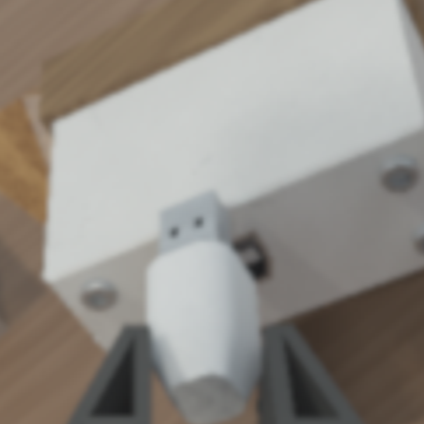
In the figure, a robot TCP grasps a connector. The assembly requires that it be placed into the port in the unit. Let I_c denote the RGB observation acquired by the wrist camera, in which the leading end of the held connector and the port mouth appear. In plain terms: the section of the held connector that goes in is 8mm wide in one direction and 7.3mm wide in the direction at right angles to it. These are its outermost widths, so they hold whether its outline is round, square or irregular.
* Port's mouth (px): (236, 265)
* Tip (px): (198, 217)
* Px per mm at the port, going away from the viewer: 5.3
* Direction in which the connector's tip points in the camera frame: [0.01, -0.74, 0.68]
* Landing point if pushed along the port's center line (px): (198, 216)

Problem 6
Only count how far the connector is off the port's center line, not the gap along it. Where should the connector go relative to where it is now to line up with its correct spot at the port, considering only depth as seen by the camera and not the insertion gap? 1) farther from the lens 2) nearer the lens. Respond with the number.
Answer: 1

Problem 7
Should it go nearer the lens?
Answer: No

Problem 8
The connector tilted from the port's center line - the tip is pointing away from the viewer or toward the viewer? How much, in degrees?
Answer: 0°

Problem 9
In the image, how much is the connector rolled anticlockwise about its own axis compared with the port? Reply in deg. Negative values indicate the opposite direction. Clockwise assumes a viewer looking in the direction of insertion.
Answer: 0
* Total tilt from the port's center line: 0°
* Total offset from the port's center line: 10.4 mm
